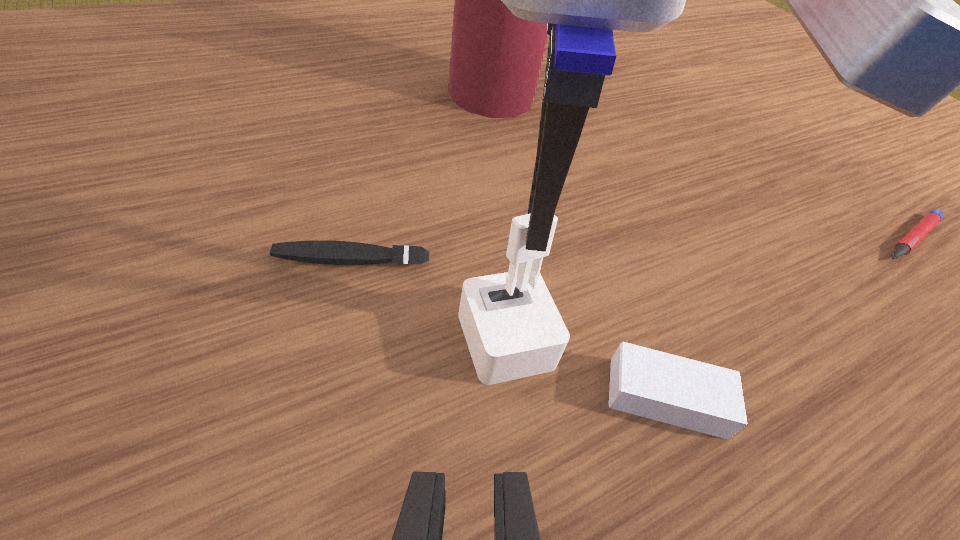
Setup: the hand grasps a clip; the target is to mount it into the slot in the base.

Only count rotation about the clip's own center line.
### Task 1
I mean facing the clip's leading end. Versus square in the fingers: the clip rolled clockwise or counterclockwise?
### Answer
clockwise
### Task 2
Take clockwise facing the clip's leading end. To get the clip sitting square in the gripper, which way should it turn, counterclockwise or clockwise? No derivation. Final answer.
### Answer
counterclockwise
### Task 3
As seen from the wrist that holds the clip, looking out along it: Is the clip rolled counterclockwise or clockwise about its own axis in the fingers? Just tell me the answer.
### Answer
counterclockwise
